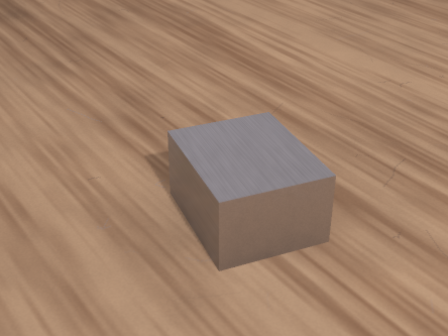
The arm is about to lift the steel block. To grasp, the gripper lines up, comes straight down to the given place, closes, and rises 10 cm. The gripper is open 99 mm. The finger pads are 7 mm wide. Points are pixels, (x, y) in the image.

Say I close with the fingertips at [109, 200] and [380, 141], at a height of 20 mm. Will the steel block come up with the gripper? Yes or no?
Yes
